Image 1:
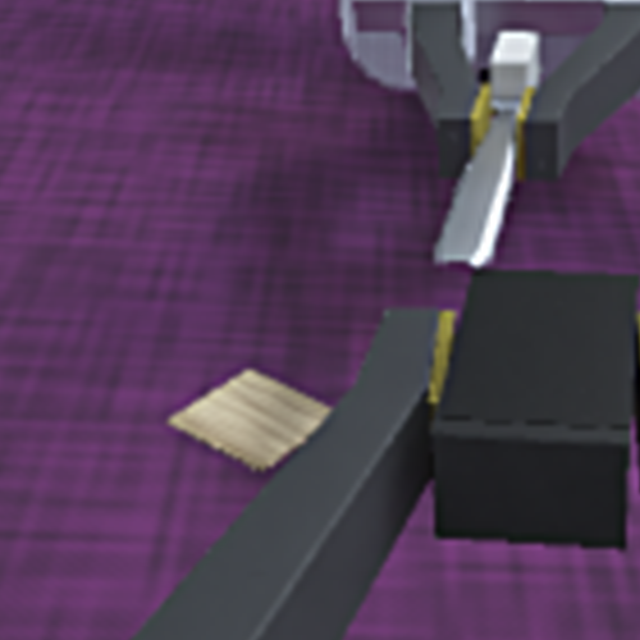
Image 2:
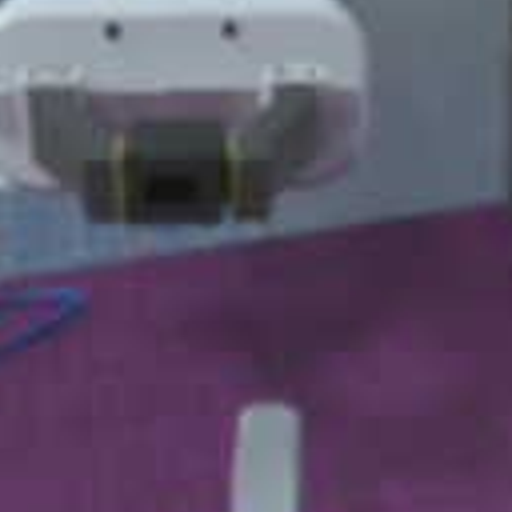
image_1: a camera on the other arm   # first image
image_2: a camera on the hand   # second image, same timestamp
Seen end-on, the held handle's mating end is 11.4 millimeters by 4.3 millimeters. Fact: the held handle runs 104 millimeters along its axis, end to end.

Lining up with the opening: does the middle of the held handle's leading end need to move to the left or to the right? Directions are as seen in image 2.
Left
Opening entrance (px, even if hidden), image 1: (555, 319)
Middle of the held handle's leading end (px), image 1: (459, 267)
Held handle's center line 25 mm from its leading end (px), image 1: (477, 209)
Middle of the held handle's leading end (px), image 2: (269, 410)
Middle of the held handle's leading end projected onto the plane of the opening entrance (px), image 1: (405, 458)
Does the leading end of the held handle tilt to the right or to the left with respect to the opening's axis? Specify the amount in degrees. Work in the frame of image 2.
1° right
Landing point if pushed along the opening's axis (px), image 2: (269, 302)
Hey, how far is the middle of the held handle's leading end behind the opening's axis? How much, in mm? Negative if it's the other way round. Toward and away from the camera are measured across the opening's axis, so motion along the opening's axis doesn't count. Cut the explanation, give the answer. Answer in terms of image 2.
+23.0
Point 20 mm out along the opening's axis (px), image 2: (165, 216)
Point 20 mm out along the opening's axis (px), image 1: (565, 252)
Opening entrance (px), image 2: (171, 191)
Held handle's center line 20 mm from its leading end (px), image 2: (267, 457)
